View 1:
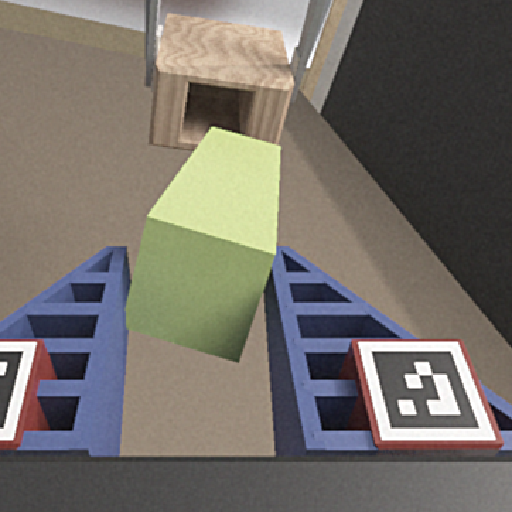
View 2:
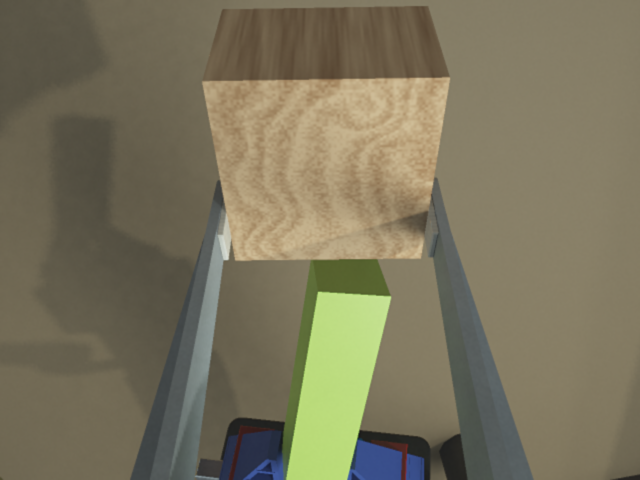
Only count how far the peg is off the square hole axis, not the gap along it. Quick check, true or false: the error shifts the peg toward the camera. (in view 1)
False
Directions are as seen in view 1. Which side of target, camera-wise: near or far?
Far.
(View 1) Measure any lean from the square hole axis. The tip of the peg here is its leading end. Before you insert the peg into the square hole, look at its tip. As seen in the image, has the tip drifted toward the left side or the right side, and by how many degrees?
The right side, 6 degrees
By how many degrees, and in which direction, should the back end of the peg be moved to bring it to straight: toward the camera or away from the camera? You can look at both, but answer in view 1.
19°, away from the camera
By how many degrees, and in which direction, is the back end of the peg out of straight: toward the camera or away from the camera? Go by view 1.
19°, toward the camera
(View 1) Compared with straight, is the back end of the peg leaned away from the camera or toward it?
Toward the camera
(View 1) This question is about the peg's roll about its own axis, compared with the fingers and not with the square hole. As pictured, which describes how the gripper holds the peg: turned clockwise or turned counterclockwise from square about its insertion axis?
It's held turned clockwise from square.
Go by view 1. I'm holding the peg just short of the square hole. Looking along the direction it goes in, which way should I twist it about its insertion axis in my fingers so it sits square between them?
Counterclockwise
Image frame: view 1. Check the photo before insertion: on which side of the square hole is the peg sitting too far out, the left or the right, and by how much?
The right, 8 mm
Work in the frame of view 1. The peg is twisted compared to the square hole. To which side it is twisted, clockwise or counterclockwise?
Clockwise
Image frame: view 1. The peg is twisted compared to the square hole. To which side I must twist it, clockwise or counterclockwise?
Counterclockwise
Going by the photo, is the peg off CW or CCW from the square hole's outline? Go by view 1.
It's off 5° CW.
